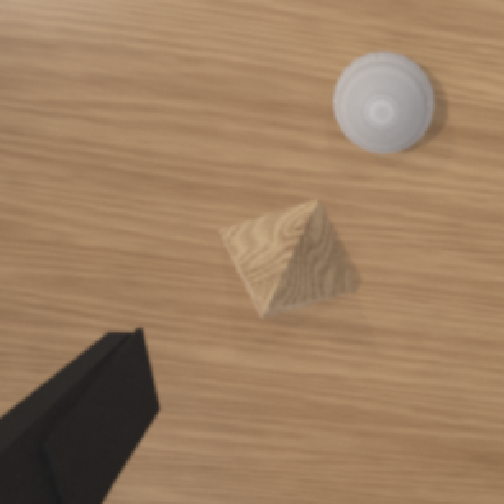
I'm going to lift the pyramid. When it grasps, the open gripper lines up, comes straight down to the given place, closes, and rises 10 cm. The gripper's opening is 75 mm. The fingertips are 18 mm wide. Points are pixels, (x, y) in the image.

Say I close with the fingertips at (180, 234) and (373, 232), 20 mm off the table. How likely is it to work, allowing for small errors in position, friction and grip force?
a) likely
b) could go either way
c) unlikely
c
